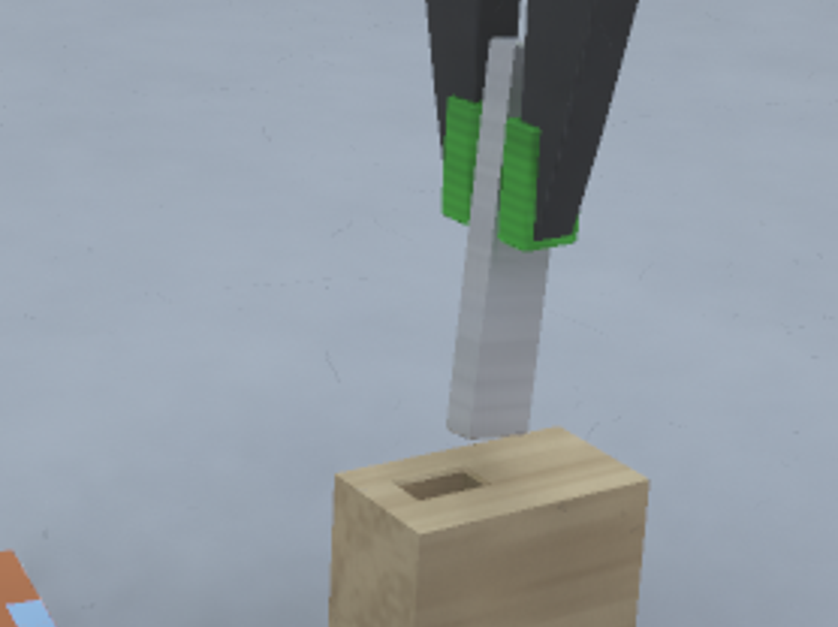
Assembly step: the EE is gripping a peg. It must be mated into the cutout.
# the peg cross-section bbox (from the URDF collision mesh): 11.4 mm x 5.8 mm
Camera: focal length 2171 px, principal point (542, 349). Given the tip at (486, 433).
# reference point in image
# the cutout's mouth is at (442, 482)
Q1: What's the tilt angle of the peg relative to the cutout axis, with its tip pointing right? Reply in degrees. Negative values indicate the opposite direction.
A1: -2.8

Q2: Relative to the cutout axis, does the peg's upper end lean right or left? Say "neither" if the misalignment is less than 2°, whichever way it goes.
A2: right

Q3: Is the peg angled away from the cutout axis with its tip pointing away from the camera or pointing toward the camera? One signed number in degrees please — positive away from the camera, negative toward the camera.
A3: -8.1

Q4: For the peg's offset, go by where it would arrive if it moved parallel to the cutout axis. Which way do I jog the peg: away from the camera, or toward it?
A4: toward

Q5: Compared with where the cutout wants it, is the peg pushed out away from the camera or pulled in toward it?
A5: Pushed out

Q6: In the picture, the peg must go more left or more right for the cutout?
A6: More left

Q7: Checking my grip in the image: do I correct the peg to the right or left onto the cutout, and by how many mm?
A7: Left, 6.2 mm
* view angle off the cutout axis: 65.8°
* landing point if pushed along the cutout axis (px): (483, 474)
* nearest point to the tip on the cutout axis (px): (444, 441)
